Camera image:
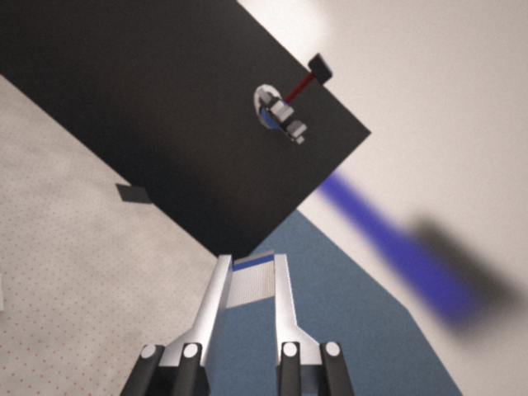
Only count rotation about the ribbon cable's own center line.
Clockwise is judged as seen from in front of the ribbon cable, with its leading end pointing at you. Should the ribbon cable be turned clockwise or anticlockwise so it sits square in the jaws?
anticlockwise
